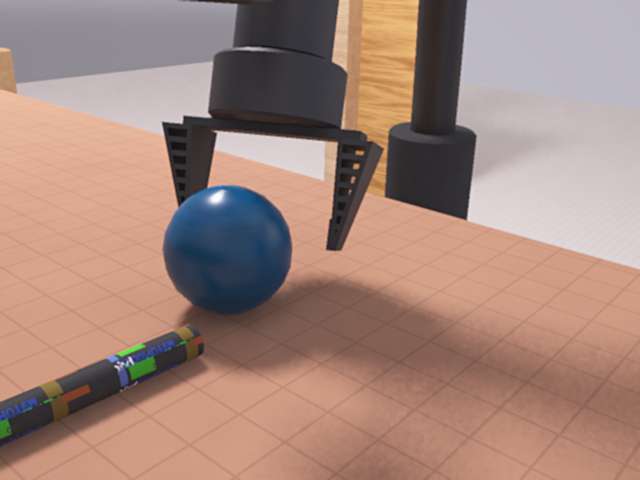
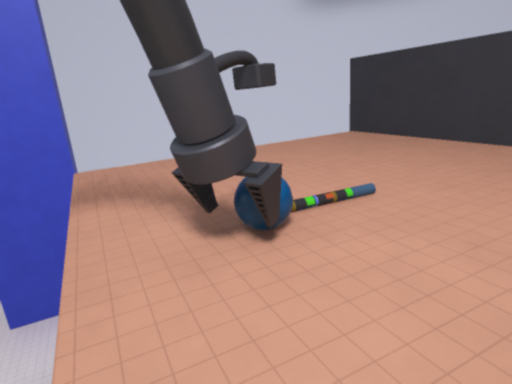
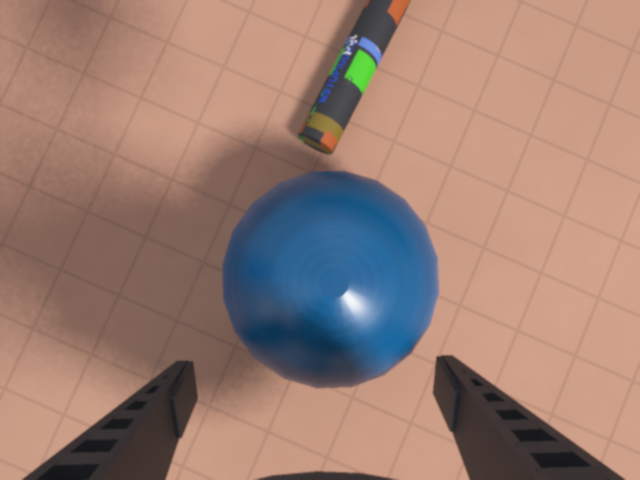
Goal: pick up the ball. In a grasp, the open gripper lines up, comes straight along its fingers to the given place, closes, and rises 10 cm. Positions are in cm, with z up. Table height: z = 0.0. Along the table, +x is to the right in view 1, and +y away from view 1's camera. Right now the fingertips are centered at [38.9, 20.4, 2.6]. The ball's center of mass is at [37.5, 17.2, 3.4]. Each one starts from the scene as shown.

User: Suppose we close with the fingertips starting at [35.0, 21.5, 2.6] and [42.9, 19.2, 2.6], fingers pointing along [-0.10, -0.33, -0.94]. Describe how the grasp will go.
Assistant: A finger catches its edge, and pushes it aside.

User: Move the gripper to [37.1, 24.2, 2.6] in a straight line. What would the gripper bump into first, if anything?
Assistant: Nothing

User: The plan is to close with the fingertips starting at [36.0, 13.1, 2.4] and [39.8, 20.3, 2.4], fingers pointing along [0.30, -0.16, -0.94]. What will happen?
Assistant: It's held firmly, and lifts cleanly.

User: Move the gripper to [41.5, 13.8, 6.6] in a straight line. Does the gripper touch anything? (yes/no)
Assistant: yes

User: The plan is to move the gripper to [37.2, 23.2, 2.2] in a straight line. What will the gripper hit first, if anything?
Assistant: Nothing

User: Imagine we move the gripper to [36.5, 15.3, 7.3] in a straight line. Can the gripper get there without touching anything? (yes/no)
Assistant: yes
